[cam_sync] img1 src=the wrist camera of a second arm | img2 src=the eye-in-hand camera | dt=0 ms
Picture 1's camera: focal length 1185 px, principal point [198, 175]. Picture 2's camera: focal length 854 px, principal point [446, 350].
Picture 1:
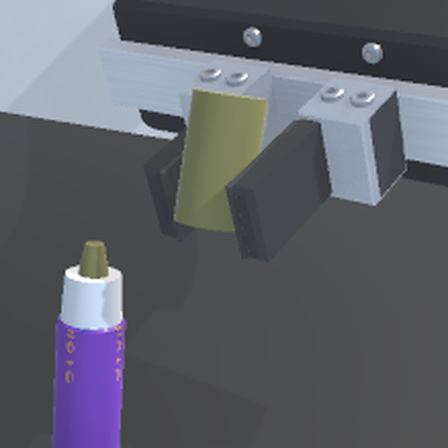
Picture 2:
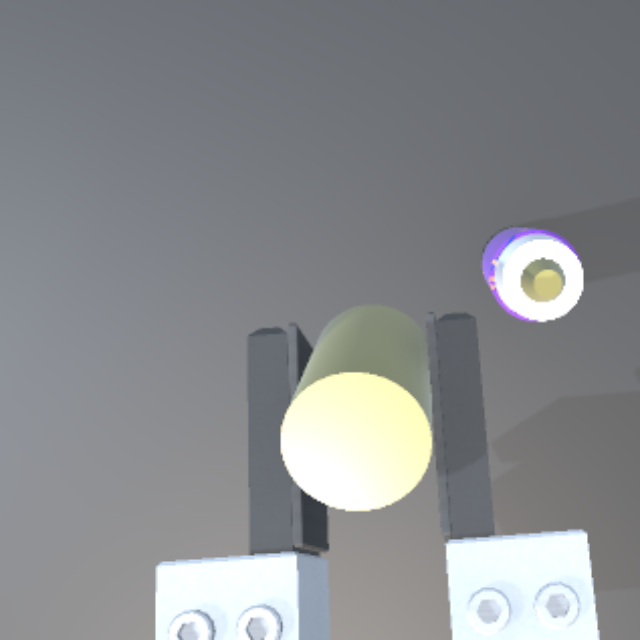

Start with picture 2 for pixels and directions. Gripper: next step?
Tilt the gripped marker cap's rear end 9.0° toward the top of the picture, pivoting on its leading end. Shift the gripped marker cap 26 mm to the right and 11 mm toward the top of the picture. Then push it straight on.
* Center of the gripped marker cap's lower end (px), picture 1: [210, 224]
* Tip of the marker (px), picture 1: [94, 243]
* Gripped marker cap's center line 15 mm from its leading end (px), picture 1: [220, 159]
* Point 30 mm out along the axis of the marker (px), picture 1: [100, 118]
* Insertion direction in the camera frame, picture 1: [-0.06, 0.97, 0.24]
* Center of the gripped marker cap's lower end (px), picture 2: [373, 360]
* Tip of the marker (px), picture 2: [547, 283]
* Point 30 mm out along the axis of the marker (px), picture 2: [574, 302]
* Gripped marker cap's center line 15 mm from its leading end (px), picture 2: [365, 396]
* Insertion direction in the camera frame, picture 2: [0.01, -0.15, 0.99]
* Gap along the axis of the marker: 9 mm
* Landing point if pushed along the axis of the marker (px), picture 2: [378, 351]
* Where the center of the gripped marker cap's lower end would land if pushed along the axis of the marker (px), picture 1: [208, 262]
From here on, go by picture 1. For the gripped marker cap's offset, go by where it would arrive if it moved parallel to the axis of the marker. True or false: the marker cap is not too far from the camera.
True
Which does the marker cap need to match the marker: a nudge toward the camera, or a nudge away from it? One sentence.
It needs a nudge away from the camera.
